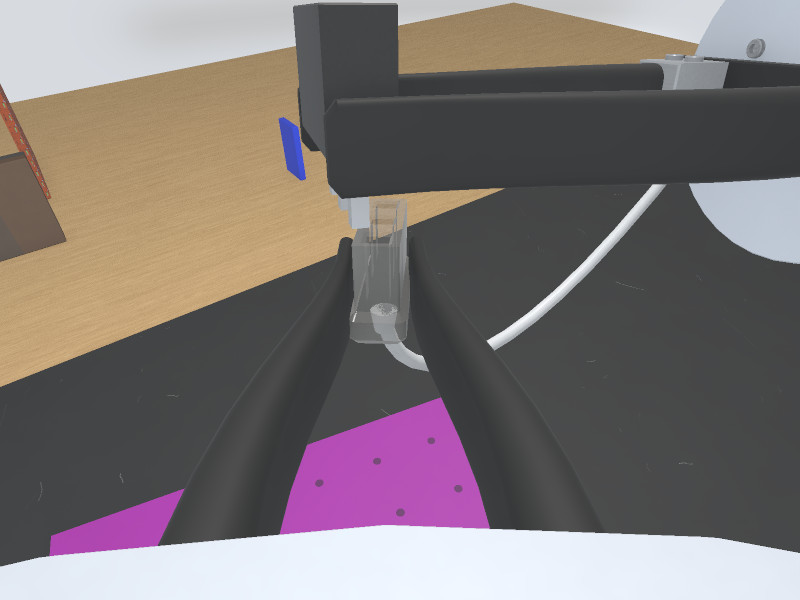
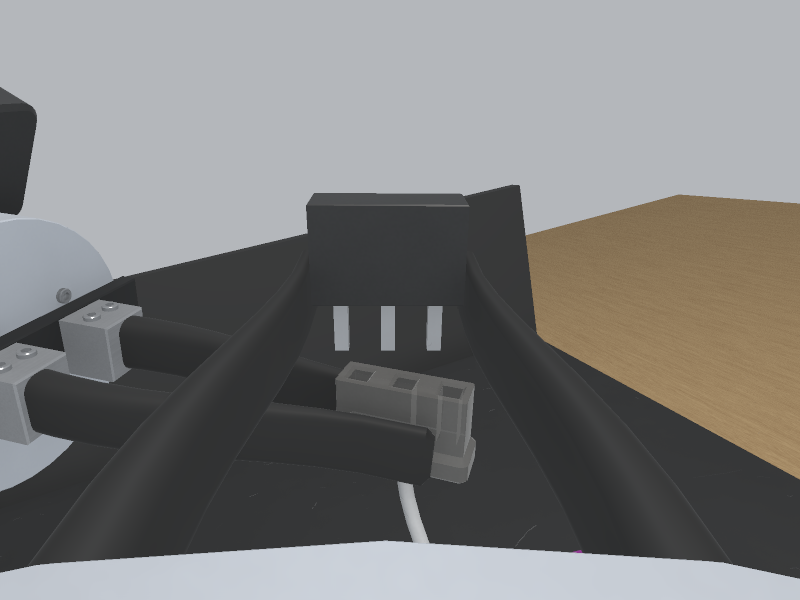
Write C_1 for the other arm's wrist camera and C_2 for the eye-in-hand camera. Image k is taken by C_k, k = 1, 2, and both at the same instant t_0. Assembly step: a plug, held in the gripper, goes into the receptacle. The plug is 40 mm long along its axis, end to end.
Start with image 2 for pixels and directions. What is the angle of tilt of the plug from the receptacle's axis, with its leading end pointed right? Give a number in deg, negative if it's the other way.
0
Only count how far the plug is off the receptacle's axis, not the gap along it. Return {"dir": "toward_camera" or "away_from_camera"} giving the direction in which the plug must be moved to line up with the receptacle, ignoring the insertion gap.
{"dir": "toward_camera"}
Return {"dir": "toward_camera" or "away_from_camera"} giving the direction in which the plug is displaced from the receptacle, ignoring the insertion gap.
{"dir": "away_from_camera"}
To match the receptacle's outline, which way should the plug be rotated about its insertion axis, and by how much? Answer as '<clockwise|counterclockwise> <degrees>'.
clockwise 19
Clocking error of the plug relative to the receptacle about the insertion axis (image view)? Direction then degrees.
CCW 19 deg
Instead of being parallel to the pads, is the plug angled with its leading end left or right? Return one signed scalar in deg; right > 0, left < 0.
0
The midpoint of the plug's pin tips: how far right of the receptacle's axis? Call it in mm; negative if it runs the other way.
-4.5
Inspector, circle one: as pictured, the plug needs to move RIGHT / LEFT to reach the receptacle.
Right
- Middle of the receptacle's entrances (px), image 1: [382, 219]
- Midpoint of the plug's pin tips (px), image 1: [347, 207]
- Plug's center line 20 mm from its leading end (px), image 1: [343, 113]
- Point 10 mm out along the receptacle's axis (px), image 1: [381, 177]
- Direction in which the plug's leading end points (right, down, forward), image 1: [0.00, 0.89, 0.46]
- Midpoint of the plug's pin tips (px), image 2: [387, 347]
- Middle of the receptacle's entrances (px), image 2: [404, 381]
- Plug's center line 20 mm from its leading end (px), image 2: [388, 276]
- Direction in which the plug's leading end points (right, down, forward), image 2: [-0.01, 0.93, 0.38]
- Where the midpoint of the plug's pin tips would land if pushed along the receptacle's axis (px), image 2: [387, 364]
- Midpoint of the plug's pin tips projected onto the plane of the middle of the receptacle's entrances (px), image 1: [348, 229]
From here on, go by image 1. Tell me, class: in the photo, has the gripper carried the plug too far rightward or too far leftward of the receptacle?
It has carried it too far leftward.
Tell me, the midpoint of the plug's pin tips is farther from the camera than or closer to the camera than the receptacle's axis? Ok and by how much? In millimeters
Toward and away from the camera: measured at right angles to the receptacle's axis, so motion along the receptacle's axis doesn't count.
6.1 mm closer
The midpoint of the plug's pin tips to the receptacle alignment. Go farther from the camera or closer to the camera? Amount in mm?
6.1 mm farther
